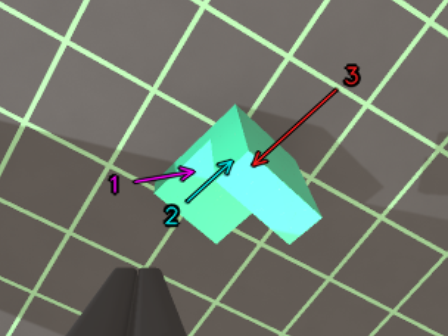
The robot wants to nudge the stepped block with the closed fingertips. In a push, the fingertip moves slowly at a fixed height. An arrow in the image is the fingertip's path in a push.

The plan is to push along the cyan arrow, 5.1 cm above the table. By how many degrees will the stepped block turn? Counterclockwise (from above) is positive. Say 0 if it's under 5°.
-29
